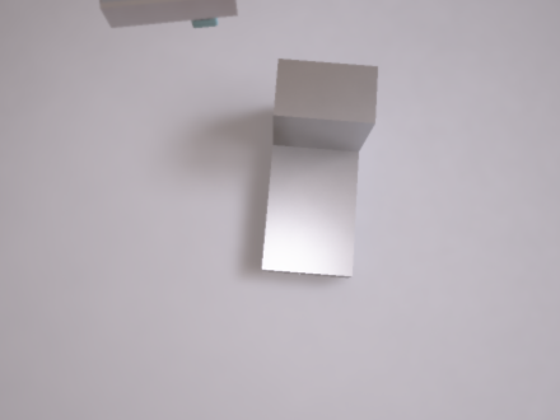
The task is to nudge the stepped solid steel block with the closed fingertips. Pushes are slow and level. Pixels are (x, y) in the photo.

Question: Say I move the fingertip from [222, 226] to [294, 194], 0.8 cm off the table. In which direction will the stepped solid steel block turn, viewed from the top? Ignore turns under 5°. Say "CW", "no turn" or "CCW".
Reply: CCW

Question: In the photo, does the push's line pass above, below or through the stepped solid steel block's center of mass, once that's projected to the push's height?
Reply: Below it

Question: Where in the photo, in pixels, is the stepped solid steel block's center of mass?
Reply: [316, 150]

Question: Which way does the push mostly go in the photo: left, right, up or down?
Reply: right
